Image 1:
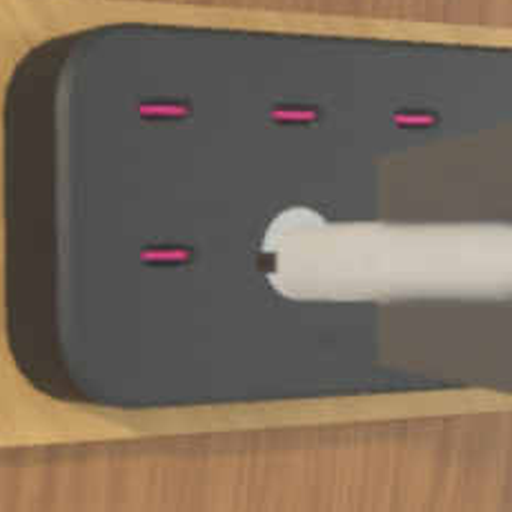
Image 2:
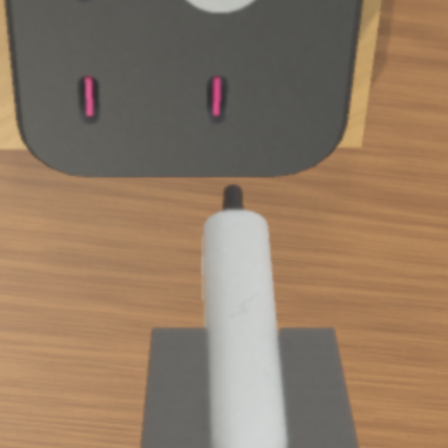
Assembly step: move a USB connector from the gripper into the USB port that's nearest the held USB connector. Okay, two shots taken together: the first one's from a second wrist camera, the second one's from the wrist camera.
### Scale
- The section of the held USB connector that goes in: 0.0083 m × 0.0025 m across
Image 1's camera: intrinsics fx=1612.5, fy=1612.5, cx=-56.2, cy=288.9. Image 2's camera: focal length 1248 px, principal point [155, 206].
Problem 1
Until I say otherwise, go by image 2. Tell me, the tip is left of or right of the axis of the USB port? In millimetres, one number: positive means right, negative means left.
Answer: 1.1
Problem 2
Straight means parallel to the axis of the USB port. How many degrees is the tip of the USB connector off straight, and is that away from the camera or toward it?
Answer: 2°, toward the camera
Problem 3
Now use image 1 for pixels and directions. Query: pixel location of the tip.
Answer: [284, 262]
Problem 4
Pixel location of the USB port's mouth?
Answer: [168, 255]
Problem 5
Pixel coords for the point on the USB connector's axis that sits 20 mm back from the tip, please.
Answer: [400, 261]
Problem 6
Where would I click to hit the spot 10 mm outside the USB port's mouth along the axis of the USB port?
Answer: [215, 254]
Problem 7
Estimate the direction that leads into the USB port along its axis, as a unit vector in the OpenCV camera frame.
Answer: [-0.45, -0.01, 0.89]
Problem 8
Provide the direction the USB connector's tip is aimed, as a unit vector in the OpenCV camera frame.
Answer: [-0.41, -0.01, 0.91]
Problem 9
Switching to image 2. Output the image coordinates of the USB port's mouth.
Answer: [217, 100]
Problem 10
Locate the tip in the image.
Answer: [231, 206]
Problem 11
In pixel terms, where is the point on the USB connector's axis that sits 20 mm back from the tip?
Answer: [238, 322]
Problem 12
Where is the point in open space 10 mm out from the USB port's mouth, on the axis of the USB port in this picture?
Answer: [219, 143]
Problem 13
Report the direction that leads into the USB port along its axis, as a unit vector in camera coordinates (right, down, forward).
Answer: [0.00, -0.67, 0.74]
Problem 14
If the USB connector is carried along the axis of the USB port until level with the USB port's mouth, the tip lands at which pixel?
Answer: [224, 99]
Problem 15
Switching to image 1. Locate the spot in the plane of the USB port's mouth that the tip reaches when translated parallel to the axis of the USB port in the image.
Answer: [168, 263]
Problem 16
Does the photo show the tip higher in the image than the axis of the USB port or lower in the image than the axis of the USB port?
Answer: Lower
